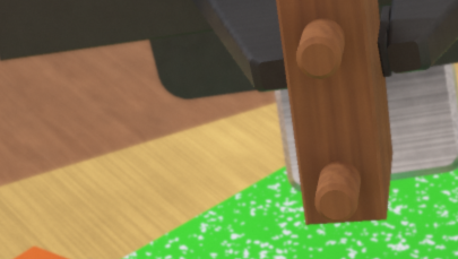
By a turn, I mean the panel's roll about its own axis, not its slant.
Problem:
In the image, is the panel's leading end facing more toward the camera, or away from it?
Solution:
Toward

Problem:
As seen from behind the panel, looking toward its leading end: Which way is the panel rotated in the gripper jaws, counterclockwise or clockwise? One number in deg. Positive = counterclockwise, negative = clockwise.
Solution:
+4

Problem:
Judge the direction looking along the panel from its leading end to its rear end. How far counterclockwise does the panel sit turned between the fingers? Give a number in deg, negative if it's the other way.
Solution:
-4
